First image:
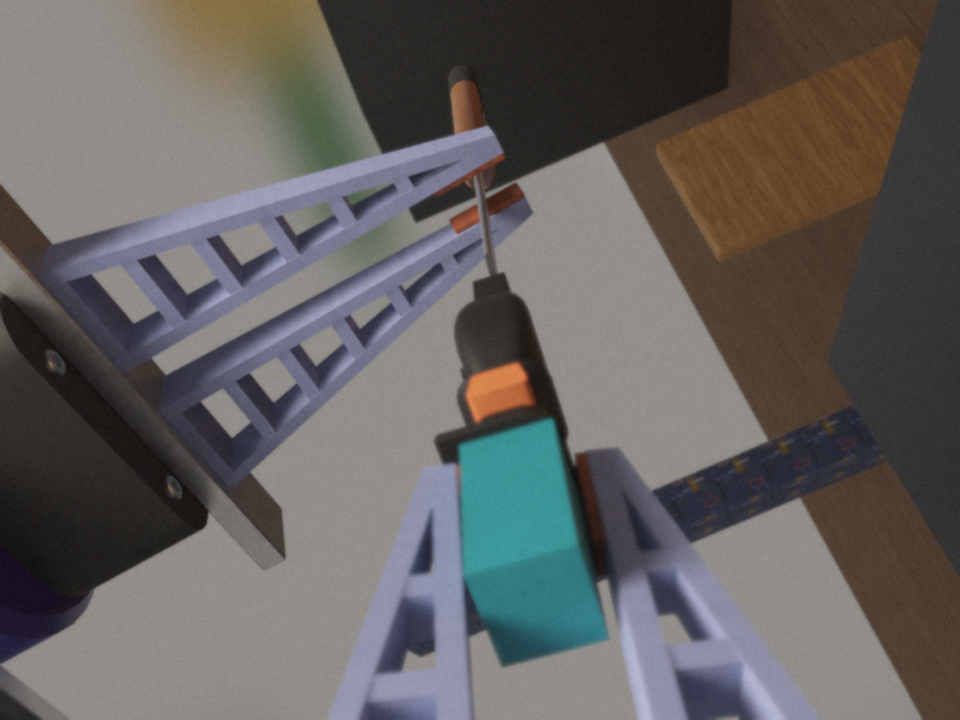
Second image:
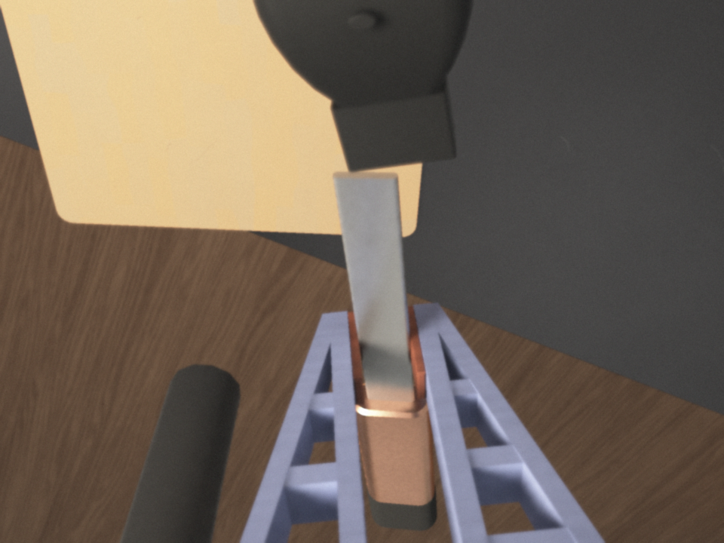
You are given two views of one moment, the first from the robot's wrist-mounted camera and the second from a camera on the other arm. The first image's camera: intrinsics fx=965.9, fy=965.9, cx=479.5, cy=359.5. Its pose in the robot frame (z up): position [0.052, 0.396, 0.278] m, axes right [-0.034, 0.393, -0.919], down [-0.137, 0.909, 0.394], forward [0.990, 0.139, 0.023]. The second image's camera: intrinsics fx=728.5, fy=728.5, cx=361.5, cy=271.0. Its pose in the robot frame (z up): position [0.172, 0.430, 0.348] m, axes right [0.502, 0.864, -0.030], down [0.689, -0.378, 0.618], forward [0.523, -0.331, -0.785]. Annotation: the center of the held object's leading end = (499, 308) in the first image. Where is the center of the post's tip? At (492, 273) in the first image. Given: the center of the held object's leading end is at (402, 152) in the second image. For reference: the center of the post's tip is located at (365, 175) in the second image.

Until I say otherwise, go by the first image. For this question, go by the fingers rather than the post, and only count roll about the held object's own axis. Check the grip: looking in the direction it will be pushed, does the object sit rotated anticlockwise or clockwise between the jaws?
It sits rotated anticlockwise between the jaws.
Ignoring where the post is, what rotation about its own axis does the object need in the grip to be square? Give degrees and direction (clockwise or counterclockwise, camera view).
12.3° clockwise
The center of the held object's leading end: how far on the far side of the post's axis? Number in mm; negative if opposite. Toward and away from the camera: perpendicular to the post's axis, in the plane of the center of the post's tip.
4.6
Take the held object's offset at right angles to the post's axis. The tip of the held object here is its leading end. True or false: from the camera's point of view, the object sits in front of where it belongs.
False
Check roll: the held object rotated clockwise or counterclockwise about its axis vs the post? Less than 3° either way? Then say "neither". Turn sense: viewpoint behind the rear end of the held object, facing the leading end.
Counterclockwise
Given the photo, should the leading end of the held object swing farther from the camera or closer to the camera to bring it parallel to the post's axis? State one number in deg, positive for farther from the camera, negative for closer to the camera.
-7.1
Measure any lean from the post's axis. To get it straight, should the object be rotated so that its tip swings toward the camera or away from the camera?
Toward the camera
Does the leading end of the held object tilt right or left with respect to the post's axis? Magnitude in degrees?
0.4° right
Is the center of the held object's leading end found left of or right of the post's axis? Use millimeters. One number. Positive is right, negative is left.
0.2
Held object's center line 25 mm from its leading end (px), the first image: (508, 382)
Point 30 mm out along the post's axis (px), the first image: (508, 380)
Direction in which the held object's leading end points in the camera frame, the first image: [-0.04, -0.46, 0.89]
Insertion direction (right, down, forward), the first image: [-0.06, -0.56, 0.83]
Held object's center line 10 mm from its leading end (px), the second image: (385, 74)
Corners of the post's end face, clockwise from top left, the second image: (334, 171), (397, 172), (396, 178), (332, 177)
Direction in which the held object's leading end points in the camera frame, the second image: [0.21, 0.69, 0.69]
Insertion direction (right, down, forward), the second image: [0.09, 0.69, 0.72]
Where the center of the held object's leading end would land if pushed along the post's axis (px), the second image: (404, 177)
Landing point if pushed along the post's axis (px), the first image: (497, 297)
